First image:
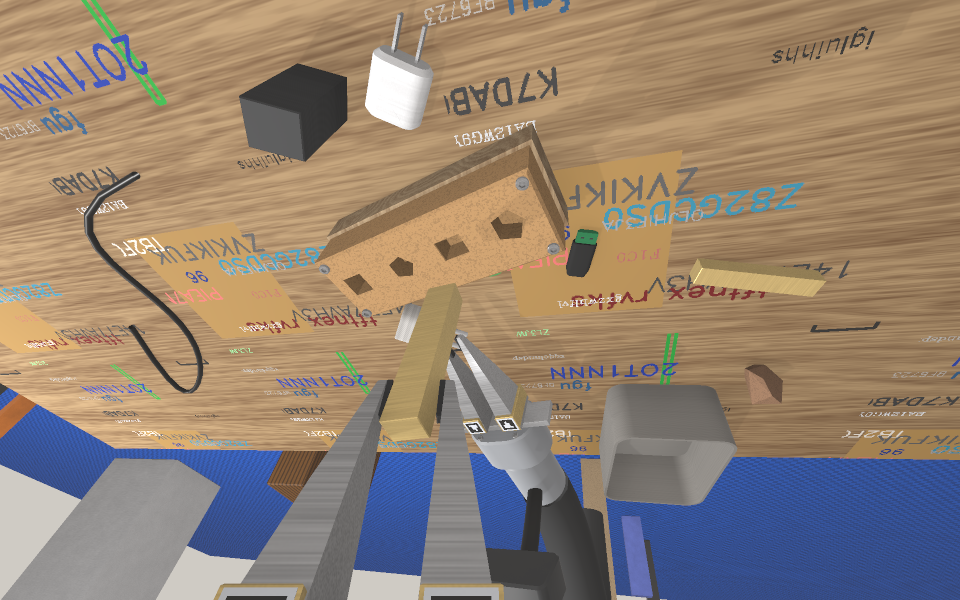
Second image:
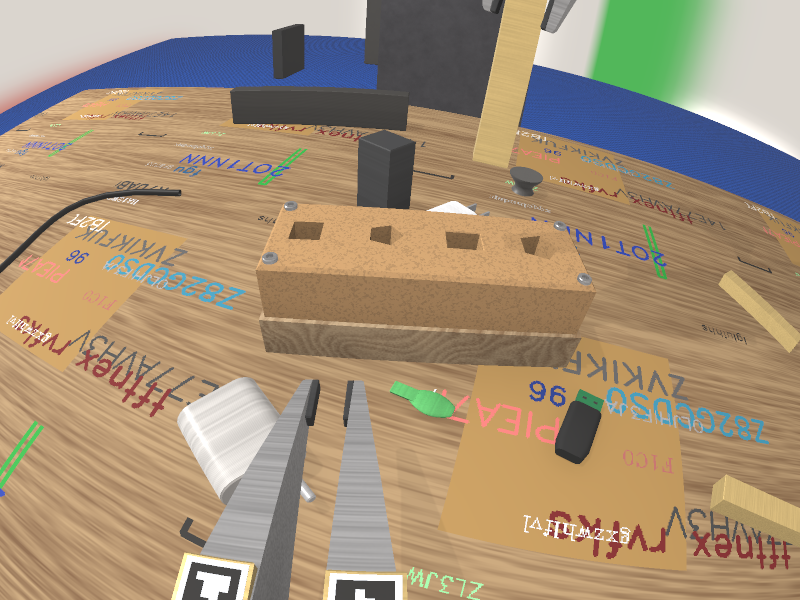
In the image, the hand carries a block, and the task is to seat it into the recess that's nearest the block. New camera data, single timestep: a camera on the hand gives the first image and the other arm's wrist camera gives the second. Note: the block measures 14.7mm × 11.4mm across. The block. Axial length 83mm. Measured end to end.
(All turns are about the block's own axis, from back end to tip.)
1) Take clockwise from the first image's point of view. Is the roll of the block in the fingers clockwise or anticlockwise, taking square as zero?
anticlockwise
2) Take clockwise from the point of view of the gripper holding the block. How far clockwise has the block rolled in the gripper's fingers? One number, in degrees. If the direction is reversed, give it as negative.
-18
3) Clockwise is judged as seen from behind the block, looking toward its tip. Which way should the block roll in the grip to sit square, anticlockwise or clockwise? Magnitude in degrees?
18 degrees clockwise
